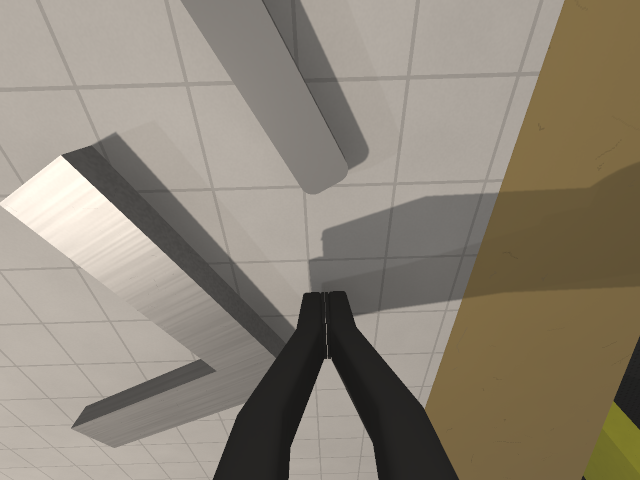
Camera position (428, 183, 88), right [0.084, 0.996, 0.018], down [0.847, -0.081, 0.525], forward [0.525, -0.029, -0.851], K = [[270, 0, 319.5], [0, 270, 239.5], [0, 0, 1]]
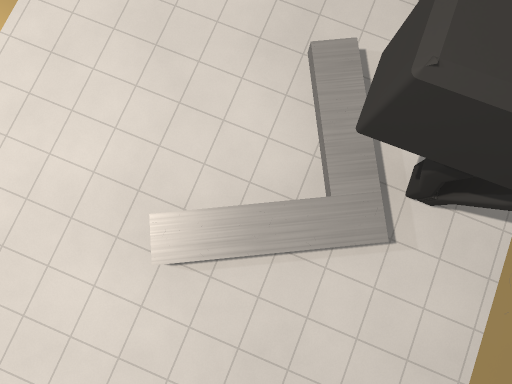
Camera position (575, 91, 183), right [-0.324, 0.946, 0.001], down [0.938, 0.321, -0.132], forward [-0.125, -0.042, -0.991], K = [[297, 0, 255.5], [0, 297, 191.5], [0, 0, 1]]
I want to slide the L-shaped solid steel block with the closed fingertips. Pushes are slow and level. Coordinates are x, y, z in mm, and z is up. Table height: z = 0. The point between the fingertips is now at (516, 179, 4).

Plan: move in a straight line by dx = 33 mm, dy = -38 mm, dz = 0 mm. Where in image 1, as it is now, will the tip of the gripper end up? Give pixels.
(254, 362)

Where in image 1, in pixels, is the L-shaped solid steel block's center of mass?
(177, 356)

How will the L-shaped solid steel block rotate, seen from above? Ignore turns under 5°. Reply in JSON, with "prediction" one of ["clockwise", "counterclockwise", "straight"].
{"prediction": "clockwise"}

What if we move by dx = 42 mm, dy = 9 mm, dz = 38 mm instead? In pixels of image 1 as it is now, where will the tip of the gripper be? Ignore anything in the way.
(359, 457)
